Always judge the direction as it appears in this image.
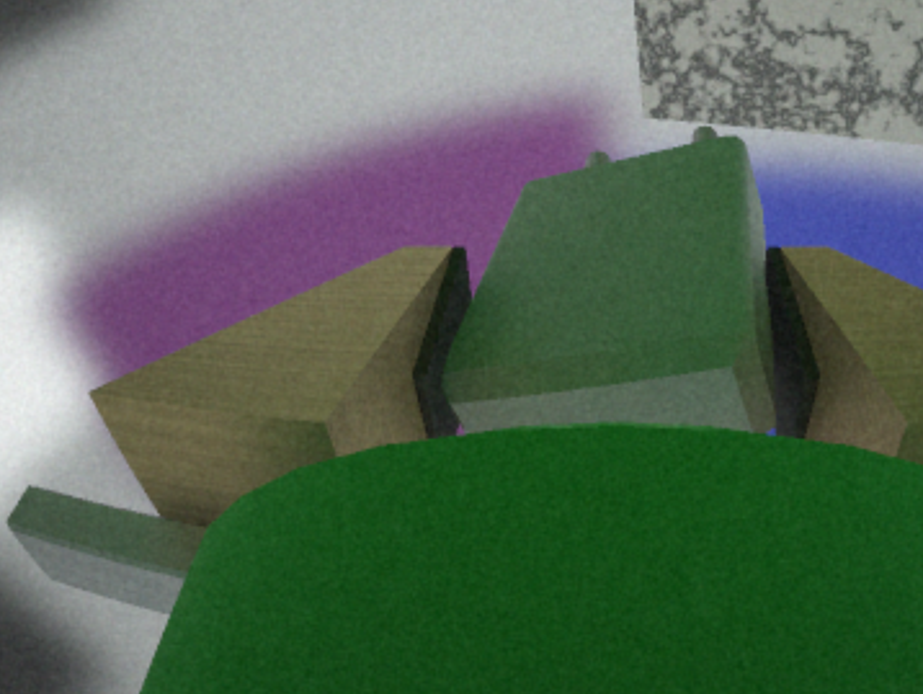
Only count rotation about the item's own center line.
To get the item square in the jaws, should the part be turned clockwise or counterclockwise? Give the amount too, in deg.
clockwise, 18°
